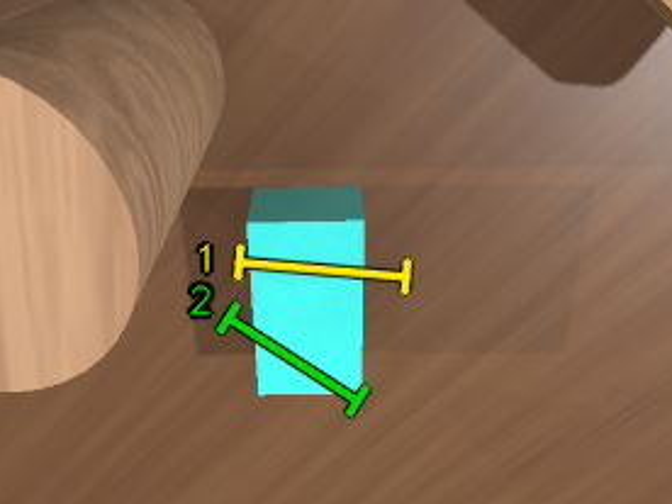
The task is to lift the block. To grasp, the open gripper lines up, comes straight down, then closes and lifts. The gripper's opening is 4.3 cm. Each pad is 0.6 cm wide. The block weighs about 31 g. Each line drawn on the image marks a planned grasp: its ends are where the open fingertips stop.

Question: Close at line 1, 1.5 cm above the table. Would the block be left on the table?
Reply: No.
